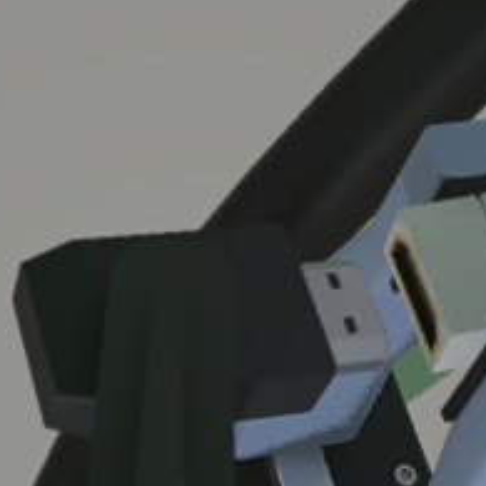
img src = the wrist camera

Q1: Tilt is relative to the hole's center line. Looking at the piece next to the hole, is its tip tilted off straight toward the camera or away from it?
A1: Its tip is tilted off away from the camera.
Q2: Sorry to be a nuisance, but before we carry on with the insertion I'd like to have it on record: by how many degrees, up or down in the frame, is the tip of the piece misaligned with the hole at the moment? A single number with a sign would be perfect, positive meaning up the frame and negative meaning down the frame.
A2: -4°
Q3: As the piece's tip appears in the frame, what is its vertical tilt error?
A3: Tip tilted down
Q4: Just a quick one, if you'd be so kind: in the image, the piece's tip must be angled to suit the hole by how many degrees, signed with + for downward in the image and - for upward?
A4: -4°
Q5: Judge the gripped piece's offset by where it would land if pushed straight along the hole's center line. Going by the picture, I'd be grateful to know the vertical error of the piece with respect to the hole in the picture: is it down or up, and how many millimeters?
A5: Down, 1 mm
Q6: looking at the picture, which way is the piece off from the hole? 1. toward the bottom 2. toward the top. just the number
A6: 1
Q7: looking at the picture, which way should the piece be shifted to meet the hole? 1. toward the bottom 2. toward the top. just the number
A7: 2
